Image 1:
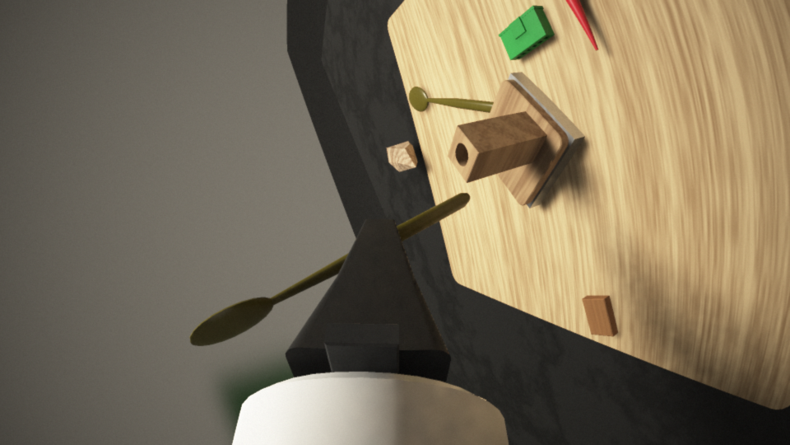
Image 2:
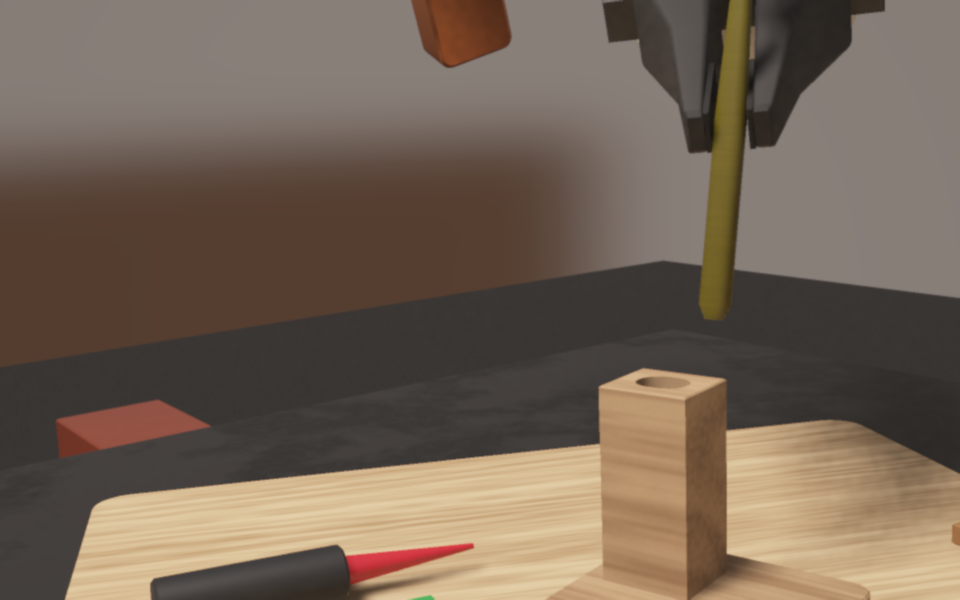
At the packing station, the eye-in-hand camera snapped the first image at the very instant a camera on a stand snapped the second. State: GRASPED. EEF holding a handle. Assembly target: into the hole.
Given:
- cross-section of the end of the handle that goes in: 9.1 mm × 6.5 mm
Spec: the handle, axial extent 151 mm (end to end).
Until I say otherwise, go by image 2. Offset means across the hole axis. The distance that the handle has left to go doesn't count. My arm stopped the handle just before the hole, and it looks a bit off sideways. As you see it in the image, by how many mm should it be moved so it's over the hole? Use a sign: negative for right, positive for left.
+13.8 mm
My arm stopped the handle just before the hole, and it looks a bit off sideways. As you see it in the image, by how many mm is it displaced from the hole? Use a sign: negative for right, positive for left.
-13.8 mm
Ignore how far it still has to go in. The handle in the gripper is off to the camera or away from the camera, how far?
Away from the camera, 22.9 mm.
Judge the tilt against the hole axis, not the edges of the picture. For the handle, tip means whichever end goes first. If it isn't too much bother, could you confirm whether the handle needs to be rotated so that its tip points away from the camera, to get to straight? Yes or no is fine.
Yes
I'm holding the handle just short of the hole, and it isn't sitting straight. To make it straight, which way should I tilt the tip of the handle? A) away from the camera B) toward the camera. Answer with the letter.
A
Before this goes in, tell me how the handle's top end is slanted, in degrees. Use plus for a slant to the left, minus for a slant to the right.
-5°
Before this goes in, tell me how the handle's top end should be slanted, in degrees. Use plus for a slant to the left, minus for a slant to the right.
+5°
